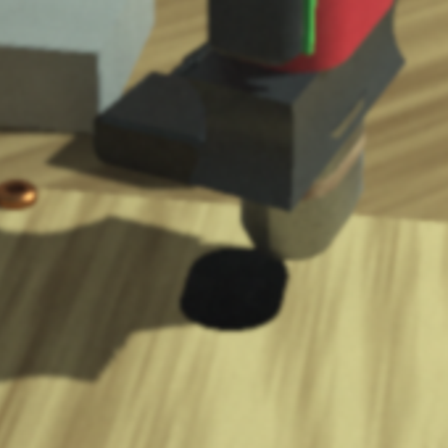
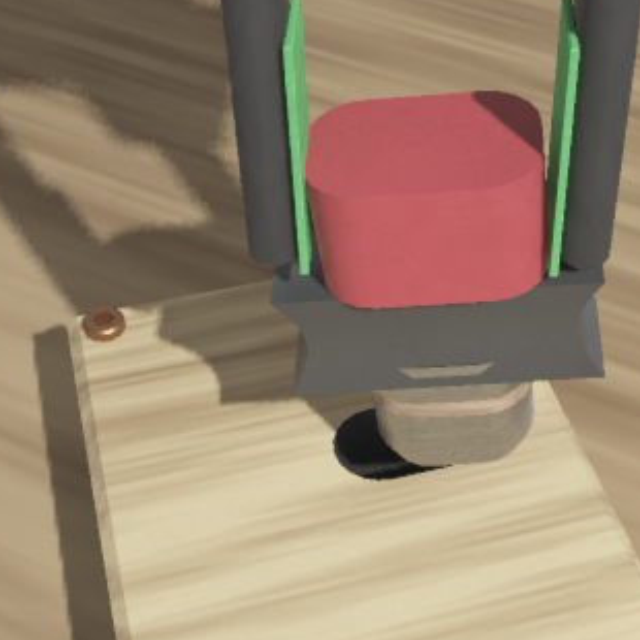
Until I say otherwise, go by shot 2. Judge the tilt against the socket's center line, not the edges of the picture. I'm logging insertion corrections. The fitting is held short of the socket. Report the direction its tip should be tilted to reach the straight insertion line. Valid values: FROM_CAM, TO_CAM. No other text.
TO_CAM
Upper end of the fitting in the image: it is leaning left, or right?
left
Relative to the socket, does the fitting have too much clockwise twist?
Yes.
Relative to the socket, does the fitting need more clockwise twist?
No.
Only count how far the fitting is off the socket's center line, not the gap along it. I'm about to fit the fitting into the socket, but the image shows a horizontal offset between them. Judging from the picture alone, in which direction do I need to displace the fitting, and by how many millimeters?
Left, 7 mm.
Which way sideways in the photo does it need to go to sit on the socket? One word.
left
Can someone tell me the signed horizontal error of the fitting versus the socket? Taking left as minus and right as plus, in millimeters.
+7 mm
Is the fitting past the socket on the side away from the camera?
No
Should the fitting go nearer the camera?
No
